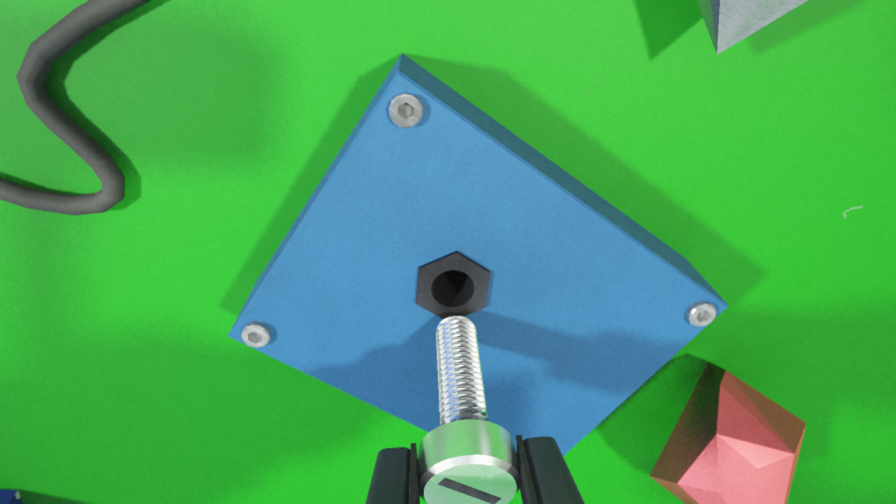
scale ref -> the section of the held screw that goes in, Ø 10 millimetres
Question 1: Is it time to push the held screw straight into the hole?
No. Swing the held screw's rear end 7 degrees to the near side, pivoting on its tip. Shift the held screw 10.4 mm to the near side. Then guide it straight in.
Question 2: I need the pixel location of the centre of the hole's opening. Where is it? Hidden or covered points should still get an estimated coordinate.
[452, 289]
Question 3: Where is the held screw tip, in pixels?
[455, 329]
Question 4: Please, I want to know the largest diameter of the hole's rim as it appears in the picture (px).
43 px
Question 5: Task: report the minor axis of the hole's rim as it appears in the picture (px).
37 px
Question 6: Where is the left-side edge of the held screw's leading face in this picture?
[436, 331]
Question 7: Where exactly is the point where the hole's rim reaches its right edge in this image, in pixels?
[474, 286]
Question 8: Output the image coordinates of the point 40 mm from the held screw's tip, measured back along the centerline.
[469, 477]
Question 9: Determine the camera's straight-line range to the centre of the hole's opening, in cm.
13.1 cm
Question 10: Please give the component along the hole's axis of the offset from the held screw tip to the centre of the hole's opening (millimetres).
2.2 mm
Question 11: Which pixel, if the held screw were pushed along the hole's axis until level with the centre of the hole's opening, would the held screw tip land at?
[455, 324]
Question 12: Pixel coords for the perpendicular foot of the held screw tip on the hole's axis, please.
[453, 293]
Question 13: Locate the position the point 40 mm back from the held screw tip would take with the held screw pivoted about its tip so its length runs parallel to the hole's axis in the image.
[468, 460]
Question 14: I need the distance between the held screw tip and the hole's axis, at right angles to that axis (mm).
10.4 mm
